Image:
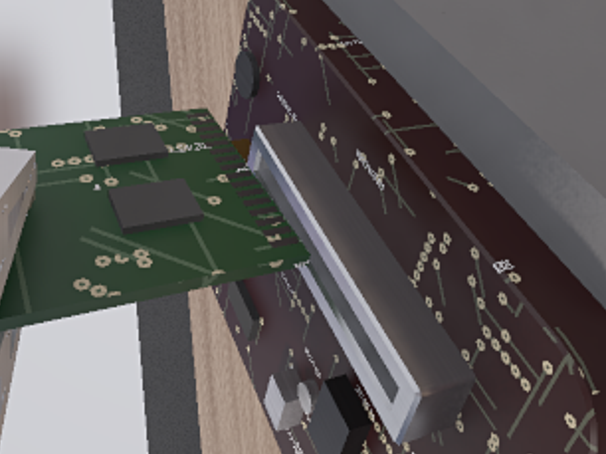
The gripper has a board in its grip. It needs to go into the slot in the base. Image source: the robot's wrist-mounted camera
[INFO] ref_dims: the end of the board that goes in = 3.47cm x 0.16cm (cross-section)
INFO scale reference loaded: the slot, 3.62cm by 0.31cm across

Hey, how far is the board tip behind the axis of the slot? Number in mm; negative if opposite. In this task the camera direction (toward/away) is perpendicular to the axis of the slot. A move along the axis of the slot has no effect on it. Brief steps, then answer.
Tip at (251, 174), slot at (313, 261)
Gap along the axis ≈ 2.1 mm
Pushed straight in, it lands at (265, 172)
Its miss has a component of 31.1 px away from the viewer
Scale that way ≈ 3.27 px/mm
Offset = 31.1 / 3.27 = 9.5 mm
So: 9.5
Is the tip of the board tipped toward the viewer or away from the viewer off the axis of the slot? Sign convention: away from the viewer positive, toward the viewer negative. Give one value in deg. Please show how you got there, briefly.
If it were straight, the board would be seen about 68° from end-on
It's seen about 68° from end-on
Its rear end leans 68 - 68 = 0°
So: 0
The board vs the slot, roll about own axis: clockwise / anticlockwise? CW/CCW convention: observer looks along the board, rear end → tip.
Anticlockwise
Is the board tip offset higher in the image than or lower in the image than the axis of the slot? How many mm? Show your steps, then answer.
Tip at (251, 174), slot at (313, 261)
Gap along the axis ≈ 2.1 mm
Pushed straight in, it lands at (265, 172)
Its miss has a component of 95.1 px toward the top of the picture
Scale that way ≈ 8.09 px/mm
Offset = 95.1 / 8.09 = 11.8 mm
So: 11.8 mm higher
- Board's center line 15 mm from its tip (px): (142, 191)
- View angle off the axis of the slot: 64°
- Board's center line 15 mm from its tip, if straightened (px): (142, 191)
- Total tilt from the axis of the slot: 0°
